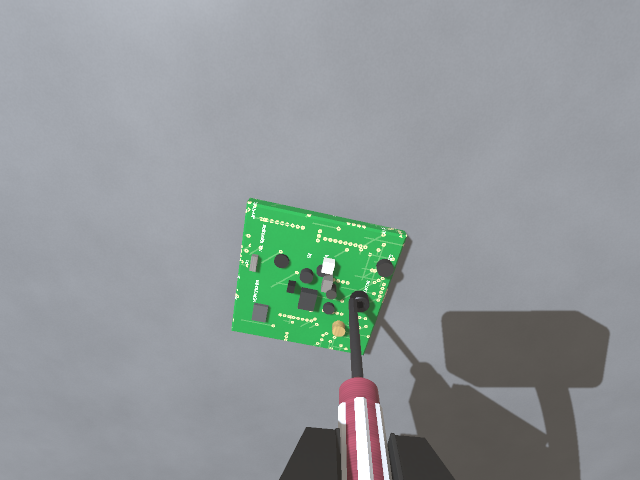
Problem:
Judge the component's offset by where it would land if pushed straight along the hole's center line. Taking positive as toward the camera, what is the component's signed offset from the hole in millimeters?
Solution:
+4 mm

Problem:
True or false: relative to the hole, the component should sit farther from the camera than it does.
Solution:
True

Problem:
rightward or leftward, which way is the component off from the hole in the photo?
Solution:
leftward

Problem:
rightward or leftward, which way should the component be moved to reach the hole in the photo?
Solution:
rightward
